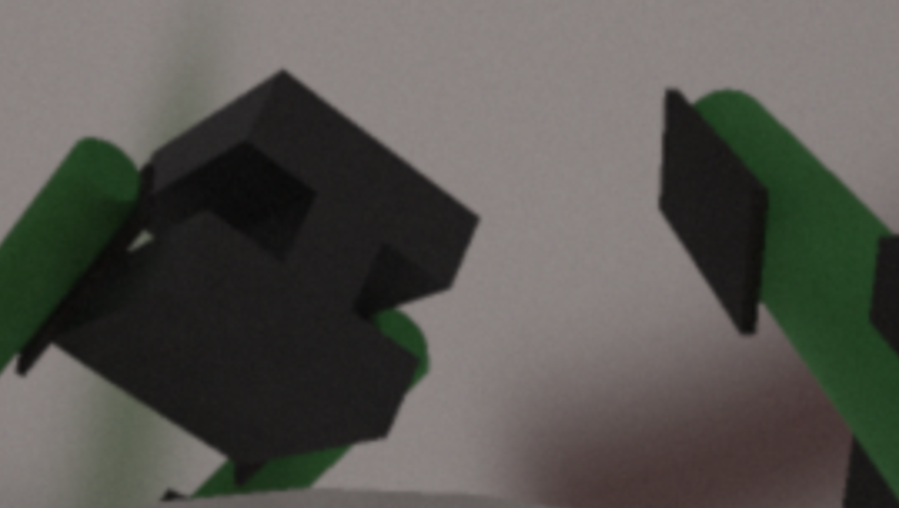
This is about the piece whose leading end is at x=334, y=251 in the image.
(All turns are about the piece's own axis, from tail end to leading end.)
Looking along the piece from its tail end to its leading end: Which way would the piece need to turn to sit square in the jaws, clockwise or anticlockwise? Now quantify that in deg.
Clockwise, 6°
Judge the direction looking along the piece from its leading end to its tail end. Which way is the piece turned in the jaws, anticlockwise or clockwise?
Clockwise
